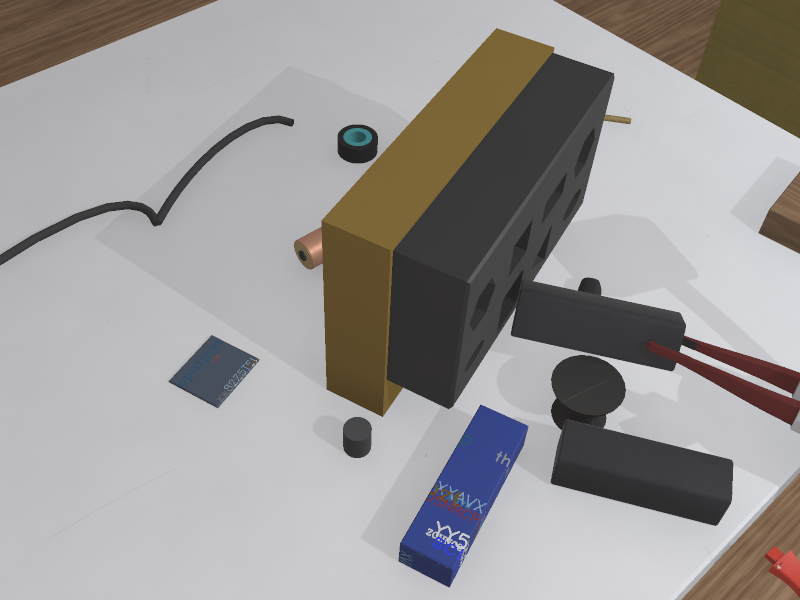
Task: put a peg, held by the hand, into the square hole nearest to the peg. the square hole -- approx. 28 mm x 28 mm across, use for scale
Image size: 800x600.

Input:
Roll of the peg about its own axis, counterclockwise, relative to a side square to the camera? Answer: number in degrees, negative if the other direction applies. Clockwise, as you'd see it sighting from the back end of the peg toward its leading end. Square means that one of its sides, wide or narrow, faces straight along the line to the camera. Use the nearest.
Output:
15

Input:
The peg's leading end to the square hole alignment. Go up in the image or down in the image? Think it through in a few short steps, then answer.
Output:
Leading end at (516, 307), square hole at (510, 300)
Gap along the axis ≈ 4.6 mm
Pushed straight in, it lands at (508, 303)
Its miss has a component of 3.6 px down in the image
Scale that way ≈ 1.81 px/mm
Offset = 3.6 / 1.81 = 2.0 mm
So: Up

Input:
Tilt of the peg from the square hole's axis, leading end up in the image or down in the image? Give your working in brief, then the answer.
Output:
Leading end at (516, 307)
50 mm back along its center line: (606, 326)
If it were straight, that would be at (601, 343)
The difference has a component of 17.8 px up in the image
At about 1.85 px/mm, that's 17.8 / 1.85 = 9.6 mm
Its back end leans asin(9.6 / 50) = 11° that way, so its leading end points down in the image
So: Down

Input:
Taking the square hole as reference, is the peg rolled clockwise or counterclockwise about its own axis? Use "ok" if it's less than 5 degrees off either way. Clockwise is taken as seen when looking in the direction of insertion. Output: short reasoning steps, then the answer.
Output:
Across its leading end, its midline runs from (511, 329) to (521, 284)
Matched to the square hole, that would run from (513, 322) to (520, 291)
So it's rolled about 33° clockwise
So: Clockwise

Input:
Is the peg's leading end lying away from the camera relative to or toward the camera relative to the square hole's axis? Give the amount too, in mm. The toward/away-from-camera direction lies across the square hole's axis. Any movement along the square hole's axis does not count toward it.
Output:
Hard to tell from this view: probably between 10.0 mm toward and 3.0 mm away. A closer look or another angle would help.

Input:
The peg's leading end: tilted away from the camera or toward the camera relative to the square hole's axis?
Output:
Toward

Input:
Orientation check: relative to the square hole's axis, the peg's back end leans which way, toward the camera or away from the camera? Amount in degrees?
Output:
11 degrees away

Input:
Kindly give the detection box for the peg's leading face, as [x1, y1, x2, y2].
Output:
[510, 279, 522, 335]

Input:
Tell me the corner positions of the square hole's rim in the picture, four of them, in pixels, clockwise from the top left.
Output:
(524, 267), (517, 300), (496, 333), (502, 299)

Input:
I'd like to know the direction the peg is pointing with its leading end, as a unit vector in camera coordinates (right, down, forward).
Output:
[-0.97, -0.21, 0.12]

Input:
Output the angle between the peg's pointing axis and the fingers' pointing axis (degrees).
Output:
16

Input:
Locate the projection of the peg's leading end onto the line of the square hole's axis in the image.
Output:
(517, 303)
